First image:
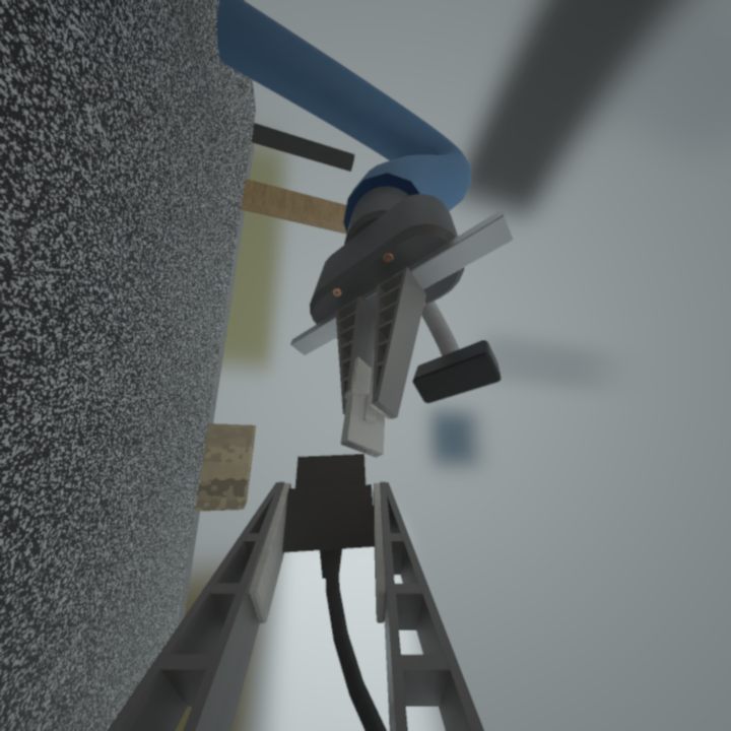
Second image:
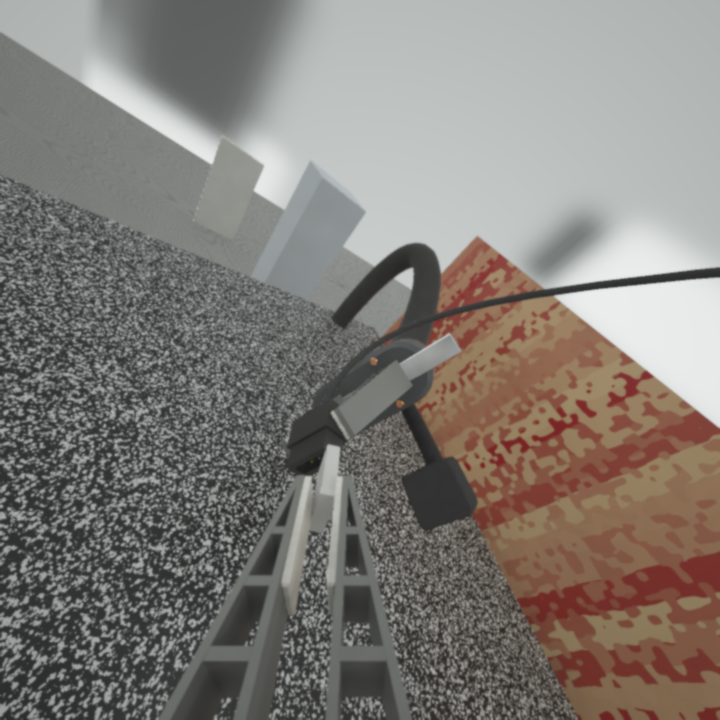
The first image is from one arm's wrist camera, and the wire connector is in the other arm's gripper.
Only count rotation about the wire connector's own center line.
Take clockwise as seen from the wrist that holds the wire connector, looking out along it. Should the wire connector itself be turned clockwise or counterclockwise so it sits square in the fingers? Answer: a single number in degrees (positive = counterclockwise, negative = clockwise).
17

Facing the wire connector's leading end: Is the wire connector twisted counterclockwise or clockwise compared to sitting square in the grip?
Counterclockwise

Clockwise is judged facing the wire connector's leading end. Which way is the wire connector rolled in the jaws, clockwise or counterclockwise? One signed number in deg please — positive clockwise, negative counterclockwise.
-17

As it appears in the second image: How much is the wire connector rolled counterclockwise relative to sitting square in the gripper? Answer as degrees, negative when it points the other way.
-17
